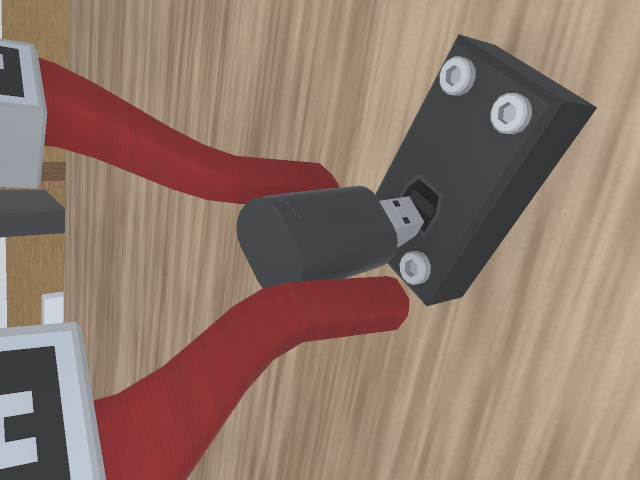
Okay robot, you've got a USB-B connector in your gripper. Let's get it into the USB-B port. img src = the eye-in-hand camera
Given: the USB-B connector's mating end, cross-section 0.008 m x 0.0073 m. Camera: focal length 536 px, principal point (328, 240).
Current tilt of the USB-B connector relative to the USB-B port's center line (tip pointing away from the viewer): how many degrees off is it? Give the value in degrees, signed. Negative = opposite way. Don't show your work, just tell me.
9.3
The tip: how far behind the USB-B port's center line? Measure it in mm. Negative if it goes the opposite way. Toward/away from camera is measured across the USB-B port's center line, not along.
2.0
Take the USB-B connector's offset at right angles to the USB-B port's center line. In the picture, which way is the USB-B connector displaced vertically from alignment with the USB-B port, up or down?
Down
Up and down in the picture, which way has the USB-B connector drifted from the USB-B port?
Down
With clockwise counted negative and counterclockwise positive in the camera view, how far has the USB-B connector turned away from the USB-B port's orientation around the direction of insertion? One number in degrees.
-21.4°
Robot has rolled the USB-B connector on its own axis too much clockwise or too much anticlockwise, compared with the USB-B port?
clockwise
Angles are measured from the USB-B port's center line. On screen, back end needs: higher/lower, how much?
Higher, 3.6°
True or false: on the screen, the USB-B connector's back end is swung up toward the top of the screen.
False
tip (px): (403, 219)
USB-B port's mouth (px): (419, 203)
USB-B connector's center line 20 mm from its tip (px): (338, 232)
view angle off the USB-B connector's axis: 31.7°
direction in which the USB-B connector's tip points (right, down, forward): [0.63, -0.14, 0.77]
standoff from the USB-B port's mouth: 2.7 mm
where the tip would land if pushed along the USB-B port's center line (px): (412, 218)
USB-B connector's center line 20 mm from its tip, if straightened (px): (323, 225)
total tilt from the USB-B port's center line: 10.0°
